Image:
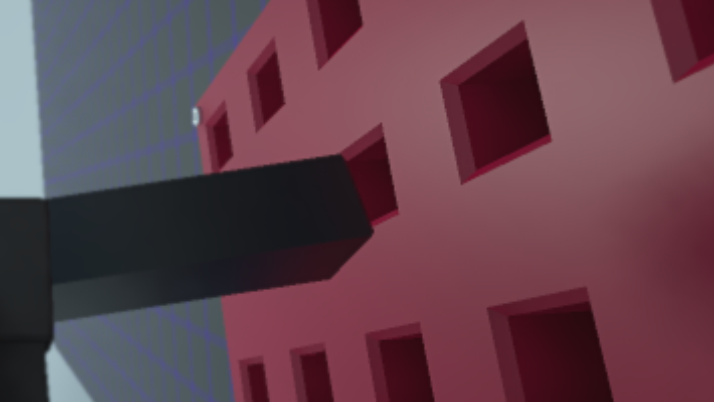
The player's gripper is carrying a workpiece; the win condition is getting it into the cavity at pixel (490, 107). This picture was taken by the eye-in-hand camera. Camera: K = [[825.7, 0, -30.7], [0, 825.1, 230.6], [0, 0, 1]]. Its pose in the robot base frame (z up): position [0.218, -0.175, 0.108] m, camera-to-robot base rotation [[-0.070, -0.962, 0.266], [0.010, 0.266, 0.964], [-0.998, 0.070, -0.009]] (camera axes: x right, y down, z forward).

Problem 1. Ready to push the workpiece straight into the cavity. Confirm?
Not yet. Swing the workpiece's rear end 5° toward the top of the picture, pivoting on its tip. Roll it 12° clockwise, as seen from its rear end. Move the workpiece 13.9 mm toward the top of the picture and 3.8 mm to the far side. Then slide it straight in.
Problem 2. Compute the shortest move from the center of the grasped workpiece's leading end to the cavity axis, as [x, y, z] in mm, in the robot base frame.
[14.4, -0.7, 0.0]
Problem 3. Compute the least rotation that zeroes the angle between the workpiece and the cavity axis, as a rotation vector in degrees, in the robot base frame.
[1, 5, 0]
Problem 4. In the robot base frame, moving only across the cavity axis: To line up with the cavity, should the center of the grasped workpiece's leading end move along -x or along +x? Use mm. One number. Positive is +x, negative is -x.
14.4
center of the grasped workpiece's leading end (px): (341, 218)
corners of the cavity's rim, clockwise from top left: (447, 86), (518, 36), (540, 133), (465, 171)
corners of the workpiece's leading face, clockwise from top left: (347, 161), (374, 231), (335, 270), (312, 206)
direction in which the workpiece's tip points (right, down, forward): [0.99, -0.15, 0.02]
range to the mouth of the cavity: 13.9 cm
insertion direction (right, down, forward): [1.00, -0.07, 0.01]
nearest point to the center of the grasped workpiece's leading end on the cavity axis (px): (324, 119)
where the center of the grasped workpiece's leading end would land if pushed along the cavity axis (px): (511, 206)
